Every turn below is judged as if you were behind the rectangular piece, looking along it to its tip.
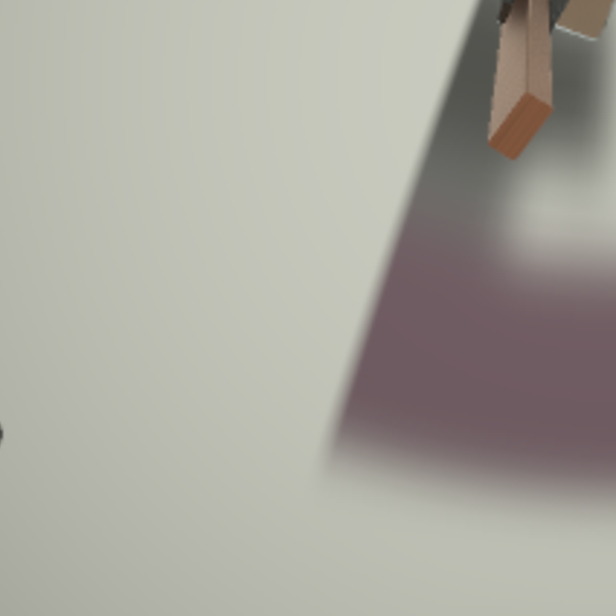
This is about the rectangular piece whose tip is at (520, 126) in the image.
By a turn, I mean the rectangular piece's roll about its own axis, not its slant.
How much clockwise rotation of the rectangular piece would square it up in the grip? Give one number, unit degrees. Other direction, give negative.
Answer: 16

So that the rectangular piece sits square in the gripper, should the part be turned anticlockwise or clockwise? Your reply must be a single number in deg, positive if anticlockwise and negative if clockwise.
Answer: -16
